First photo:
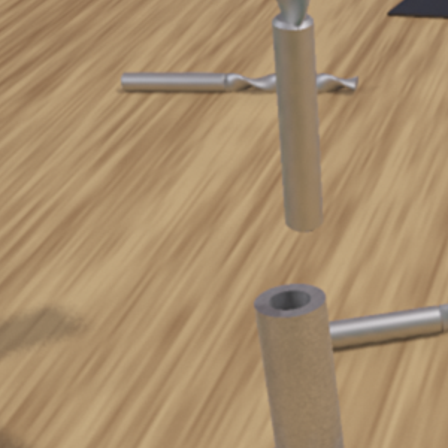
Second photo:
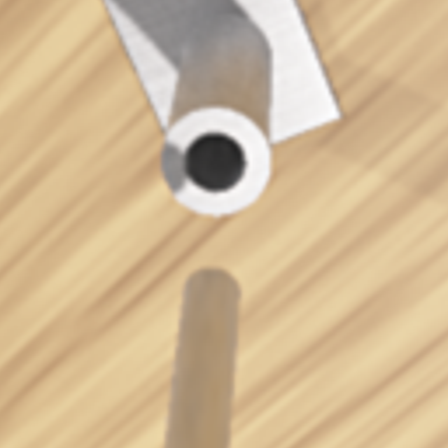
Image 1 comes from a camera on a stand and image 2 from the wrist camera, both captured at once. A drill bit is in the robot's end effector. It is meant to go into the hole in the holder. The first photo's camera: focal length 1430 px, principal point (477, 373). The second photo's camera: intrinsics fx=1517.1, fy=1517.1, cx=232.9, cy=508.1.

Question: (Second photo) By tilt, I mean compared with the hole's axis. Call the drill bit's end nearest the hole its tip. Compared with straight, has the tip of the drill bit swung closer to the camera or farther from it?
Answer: closer
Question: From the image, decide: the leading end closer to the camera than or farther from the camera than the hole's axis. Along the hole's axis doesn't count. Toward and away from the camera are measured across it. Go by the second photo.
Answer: Farther
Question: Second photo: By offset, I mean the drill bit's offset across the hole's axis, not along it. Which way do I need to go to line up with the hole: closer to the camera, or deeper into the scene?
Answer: Closer to the camera.
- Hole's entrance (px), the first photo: (289, 300)
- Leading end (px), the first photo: (304, 224)
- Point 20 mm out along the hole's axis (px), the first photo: (275, 192)
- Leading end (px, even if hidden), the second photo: (212, 288)
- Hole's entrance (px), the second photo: (215, 162)
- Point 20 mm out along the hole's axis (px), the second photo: (206, 232)
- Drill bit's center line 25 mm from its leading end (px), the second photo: (198, 434)
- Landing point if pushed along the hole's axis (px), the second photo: (218, 227)
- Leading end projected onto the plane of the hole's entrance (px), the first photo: (315, 315)
